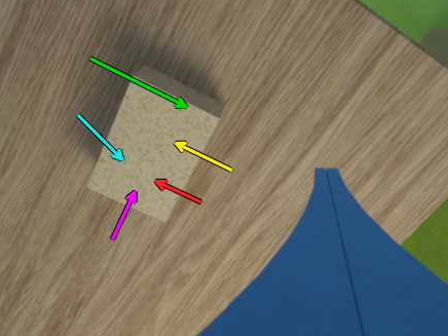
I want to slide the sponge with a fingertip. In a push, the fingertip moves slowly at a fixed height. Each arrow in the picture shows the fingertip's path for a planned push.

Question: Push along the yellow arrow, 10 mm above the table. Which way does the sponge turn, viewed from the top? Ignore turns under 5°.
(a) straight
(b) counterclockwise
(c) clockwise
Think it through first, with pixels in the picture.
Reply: The push goes from (230, 169) to (176, 143).
In the picture, it goes mostly left.
The center of mass is at (155, 146).
The push's line passes above the center of mass.
Pushing left, above the center of mass, turns it counterclockwise.
Answer: b
